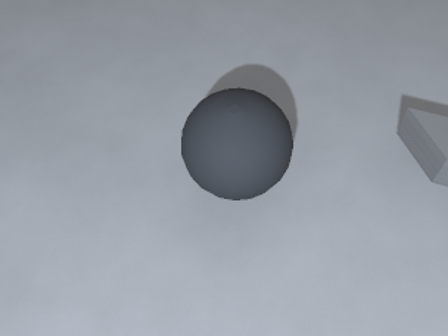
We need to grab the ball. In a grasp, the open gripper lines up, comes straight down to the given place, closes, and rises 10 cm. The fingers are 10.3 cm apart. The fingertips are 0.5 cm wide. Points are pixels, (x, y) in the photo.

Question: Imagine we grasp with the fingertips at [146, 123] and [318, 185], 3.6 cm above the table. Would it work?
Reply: Yes
